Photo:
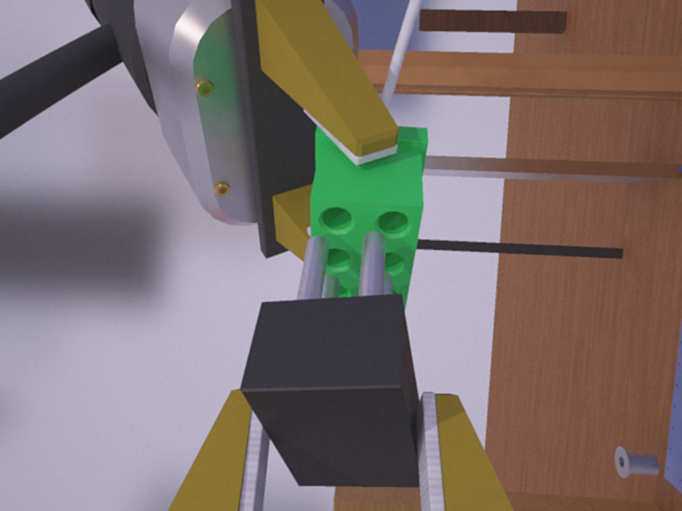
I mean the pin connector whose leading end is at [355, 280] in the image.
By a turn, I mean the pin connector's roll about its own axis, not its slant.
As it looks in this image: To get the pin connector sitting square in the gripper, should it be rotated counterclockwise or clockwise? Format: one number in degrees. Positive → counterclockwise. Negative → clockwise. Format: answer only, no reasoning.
-11
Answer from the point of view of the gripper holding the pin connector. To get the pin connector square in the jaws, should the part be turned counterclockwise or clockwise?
clockwise
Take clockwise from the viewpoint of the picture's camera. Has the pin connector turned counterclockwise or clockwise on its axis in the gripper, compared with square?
counterclockwise
